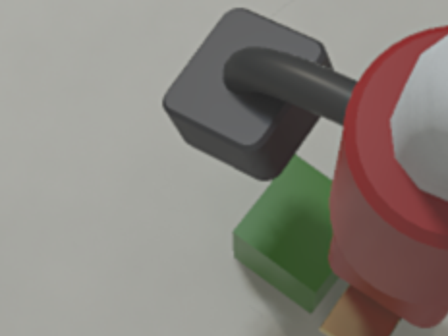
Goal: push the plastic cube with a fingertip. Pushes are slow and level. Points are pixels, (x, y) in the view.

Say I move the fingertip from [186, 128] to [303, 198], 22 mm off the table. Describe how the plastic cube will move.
It slides, and turns clockwise by about 20° (seen from above).
